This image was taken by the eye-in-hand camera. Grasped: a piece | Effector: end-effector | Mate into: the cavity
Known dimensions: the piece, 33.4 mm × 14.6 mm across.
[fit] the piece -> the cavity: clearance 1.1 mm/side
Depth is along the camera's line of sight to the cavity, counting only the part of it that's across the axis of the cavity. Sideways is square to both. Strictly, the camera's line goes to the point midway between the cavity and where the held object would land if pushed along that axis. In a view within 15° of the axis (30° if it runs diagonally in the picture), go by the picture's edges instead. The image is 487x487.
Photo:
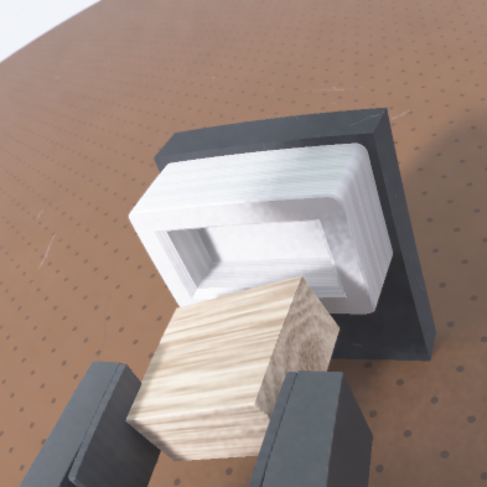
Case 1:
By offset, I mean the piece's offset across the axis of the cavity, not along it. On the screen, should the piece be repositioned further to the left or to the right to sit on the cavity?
It should be repositioned further to the left.
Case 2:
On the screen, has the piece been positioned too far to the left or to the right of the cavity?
It has been positioned too far to the right.
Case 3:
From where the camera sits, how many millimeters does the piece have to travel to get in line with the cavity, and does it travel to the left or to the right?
6.1 mm, to the left
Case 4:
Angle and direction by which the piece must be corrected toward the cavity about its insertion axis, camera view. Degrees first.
13° clockwise
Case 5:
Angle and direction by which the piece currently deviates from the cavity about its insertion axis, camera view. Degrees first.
13° counterclockwise
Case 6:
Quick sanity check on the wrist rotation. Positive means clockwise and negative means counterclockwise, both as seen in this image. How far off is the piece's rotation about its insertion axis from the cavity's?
-13°
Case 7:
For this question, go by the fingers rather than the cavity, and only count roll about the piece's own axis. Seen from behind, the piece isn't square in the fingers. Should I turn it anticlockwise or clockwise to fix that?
clockwise
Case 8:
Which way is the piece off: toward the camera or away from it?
Away from the camera, 4.3 mm.
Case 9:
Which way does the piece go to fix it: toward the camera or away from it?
Toward the camera, 4.3 mm.
